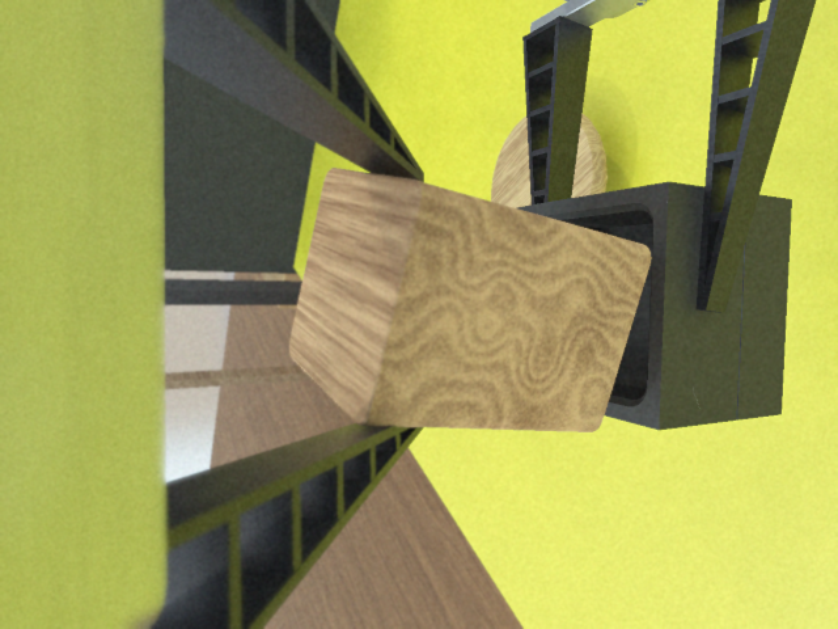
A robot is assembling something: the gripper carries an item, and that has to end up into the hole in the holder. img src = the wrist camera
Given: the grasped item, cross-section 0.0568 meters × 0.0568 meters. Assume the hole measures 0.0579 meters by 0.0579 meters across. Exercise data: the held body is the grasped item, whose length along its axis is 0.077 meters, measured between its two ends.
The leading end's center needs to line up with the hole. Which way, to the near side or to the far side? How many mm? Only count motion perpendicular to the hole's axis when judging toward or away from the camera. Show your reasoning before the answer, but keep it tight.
Leading end at (558, 318), hole at (577, 302)
Gap along the axis ≈ 11.9 mm
Pushed straight in, it lands at (586, 318)
Its miss has a component of 9.4 px to the near side
Scale that way ≈ 2.1 px/mm
Offset = 9.4 / 2.1 = 4.5 mm
=> far side, 4.5 mm
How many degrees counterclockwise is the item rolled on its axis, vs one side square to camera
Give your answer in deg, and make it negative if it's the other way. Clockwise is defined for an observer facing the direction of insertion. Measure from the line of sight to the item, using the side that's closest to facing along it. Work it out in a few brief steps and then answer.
Across its leading end, its midline runs from (535, 401) to (583, 232)
Square to the camera, that would run from (543, 405) to (573, 231)
So it's rolled about 8° clockwise
=> -8
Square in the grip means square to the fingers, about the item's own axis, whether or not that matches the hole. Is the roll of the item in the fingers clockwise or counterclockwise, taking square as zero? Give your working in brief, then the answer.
Across its leading end, its midline runs from (535, 401) to (583, 232)
Square in the fingers, that would run from (553, 407) to (564, 232)
So it's rolled about 17° clockwise
=> clockwise
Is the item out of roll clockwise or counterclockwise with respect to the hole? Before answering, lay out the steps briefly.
Across its leading end, its midline runs from (535, 401) to (583, 232)
Matched to the hole, that would run from (547, 406) to (570, 231)
So it's rolled about 12° clockwise
=> clockwise
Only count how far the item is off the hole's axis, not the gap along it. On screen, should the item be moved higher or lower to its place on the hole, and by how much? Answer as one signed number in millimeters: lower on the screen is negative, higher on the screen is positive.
+5.2 mm
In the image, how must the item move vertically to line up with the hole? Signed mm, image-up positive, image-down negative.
+5.2 mm
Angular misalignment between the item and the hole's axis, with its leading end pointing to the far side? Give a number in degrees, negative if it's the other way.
4
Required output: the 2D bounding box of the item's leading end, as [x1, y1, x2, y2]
[485, 220, 656, 438]
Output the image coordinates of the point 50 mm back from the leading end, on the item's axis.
(429, 297)
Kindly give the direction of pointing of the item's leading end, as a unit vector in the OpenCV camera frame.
[0.84, 0.12, 0.53]
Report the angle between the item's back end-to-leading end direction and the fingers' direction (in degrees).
40 deg
